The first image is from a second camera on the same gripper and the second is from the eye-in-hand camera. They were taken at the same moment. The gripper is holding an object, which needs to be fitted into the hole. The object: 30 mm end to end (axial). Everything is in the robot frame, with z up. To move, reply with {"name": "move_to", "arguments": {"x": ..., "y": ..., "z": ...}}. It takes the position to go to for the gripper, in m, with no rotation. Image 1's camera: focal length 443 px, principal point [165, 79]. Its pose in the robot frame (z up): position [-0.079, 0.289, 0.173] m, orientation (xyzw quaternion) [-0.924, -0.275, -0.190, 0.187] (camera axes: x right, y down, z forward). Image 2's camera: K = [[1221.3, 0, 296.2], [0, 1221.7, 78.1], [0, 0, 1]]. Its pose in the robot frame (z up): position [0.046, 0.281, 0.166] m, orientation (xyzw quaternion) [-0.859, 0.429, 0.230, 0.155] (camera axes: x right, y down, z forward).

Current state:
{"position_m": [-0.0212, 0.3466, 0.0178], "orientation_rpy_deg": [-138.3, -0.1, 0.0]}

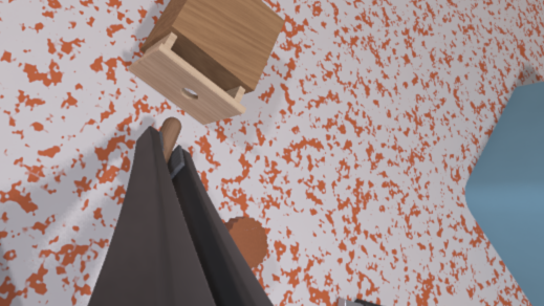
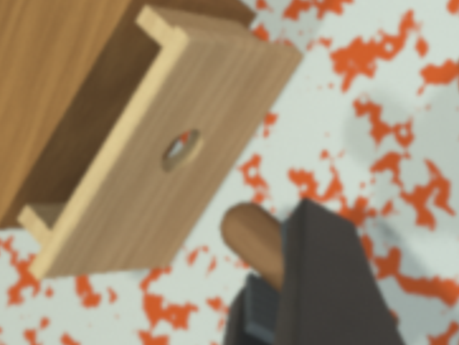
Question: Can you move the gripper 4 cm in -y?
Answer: {"name": "move_to", "arguments": {"x": -0.0212, "y": 0.3066, "z": 0.0178}}
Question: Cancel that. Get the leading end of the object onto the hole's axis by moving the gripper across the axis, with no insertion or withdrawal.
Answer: {"name": "move_to", "arguments": {"x": -0.0201, "y": 0.3466, "z": 0.0161}}
